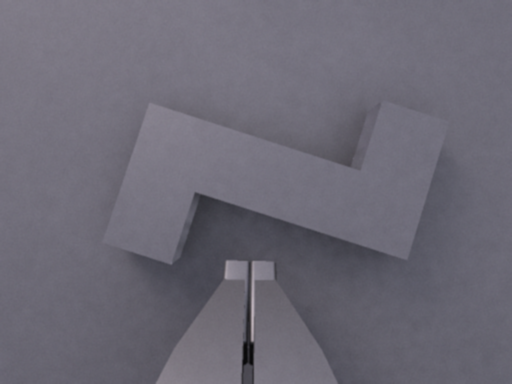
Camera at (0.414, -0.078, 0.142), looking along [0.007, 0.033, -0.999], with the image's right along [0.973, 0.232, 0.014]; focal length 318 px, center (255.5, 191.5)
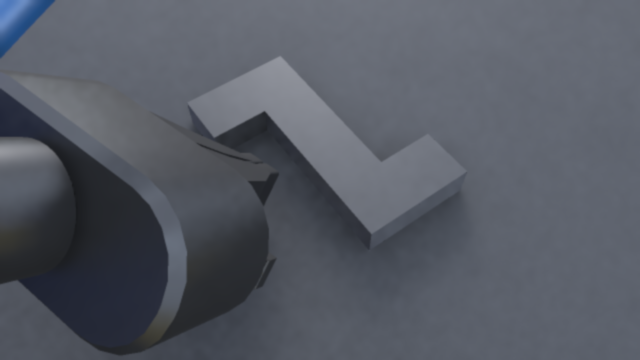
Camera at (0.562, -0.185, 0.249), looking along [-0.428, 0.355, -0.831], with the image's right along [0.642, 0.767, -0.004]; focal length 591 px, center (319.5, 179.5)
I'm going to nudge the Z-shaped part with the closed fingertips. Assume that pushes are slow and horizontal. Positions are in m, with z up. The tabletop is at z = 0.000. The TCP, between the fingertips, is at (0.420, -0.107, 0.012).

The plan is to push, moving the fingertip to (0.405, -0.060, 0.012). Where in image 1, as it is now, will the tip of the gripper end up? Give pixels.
(240, 152)

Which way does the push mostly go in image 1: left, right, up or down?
up

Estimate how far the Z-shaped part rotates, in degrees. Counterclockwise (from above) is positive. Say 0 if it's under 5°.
-18

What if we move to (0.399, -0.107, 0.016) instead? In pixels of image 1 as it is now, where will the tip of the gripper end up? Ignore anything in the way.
(198, 264)

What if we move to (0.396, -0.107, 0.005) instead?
(196, 258)

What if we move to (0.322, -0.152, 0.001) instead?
(6, 316)
